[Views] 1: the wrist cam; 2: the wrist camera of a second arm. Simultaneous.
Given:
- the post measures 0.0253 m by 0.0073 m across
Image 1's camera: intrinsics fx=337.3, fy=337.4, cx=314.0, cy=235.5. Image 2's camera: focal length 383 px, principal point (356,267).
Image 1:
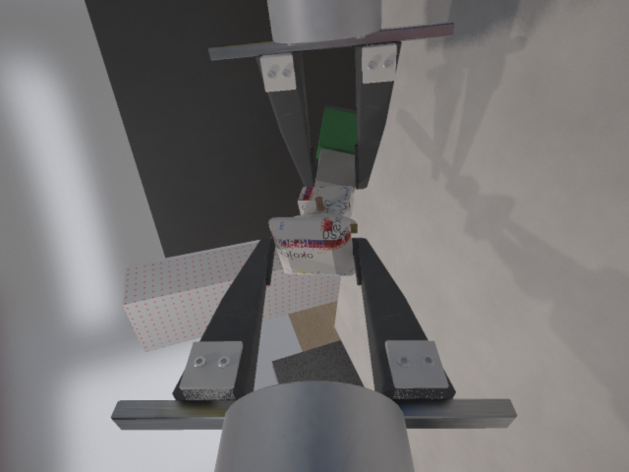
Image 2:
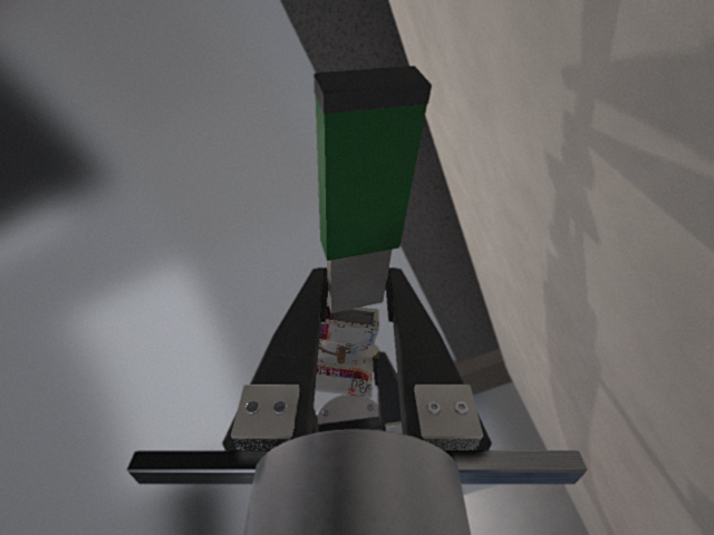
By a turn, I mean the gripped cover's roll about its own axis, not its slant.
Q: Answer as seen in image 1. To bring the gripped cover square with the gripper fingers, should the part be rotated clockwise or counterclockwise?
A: clockwise
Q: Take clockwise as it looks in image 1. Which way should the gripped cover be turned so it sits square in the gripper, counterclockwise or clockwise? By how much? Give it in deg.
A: clockwise, 9.4°
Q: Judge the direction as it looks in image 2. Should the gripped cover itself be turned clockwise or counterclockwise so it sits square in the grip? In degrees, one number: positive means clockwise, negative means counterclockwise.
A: -9.4
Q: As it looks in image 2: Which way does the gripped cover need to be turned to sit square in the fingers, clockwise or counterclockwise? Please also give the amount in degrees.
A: counterclockwise, 9.4°
